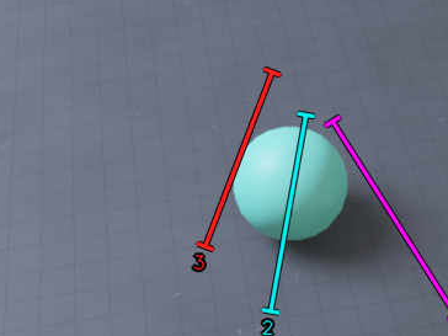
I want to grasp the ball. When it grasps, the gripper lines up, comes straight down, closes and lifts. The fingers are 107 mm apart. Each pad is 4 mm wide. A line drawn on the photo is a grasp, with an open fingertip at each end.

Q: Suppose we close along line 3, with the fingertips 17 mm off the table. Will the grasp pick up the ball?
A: No.
